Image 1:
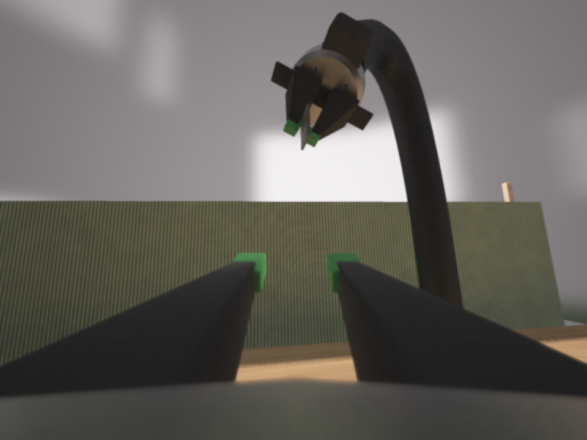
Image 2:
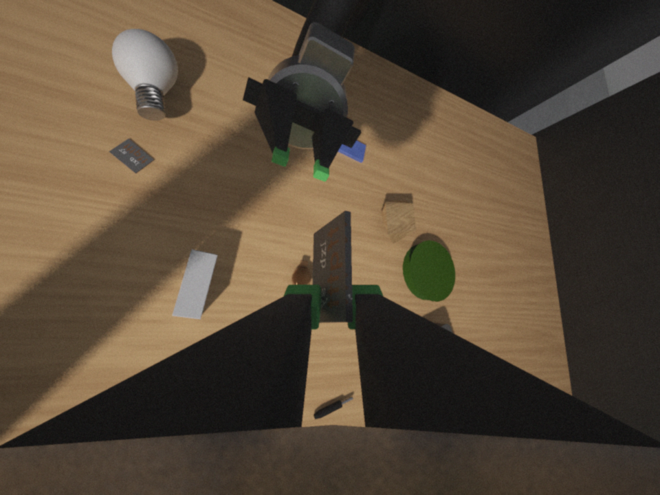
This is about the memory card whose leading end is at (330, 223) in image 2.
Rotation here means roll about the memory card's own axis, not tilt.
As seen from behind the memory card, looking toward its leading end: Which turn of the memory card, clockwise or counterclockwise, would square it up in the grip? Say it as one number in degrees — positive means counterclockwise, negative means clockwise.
+26.5
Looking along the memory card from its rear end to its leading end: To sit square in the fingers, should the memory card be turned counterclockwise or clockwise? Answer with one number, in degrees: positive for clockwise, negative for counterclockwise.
-26.5
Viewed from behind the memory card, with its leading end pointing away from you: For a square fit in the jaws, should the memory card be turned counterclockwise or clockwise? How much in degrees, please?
Counterclockwise, 26.5°
